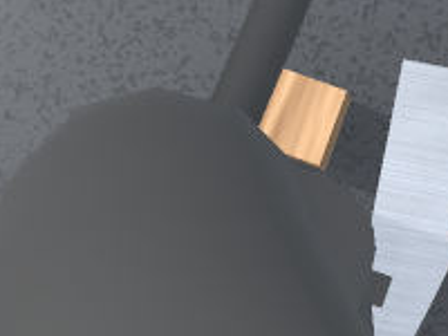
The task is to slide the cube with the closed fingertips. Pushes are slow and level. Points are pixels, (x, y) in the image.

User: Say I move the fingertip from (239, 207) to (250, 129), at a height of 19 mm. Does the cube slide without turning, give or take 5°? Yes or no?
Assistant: No
